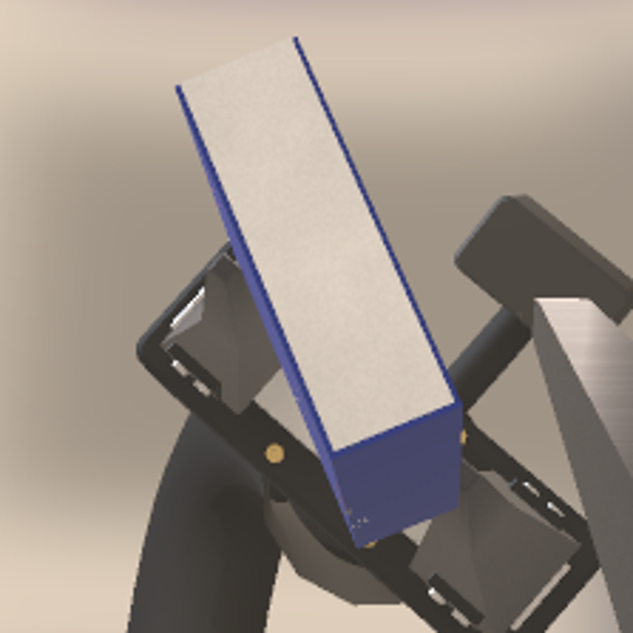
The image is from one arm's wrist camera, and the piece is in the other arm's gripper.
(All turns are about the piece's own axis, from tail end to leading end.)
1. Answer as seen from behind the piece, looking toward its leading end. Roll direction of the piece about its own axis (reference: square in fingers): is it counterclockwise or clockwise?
Counterclockwise
